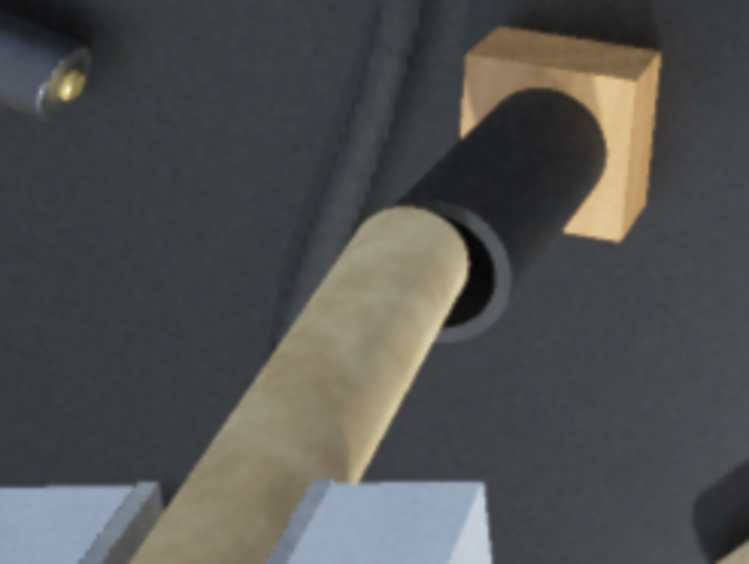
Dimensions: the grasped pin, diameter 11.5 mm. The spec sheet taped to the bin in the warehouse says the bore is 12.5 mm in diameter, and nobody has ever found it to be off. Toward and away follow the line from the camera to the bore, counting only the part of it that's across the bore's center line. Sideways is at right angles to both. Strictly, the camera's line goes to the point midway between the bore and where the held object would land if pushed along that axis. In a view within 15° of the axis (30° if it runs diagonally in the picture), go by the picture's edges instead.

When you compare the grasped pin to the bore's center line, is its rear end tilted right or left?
Right
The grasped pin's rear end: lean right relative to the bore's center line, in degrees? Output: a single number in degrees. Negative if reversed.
7
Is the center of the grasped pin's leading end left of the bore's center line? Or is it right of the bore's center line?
Left
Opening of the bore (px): (435, 272)
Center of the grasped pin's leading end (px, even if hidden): (413, 252)
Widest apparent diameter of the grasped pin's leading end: 89 px
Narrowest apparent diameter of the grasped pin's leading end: 77 px
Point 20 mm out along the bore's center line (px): (349, 370)
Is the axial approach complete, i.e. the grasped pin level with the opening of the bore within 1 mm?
Yes
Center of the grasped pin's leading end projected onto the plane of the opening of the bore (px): (416, 249)
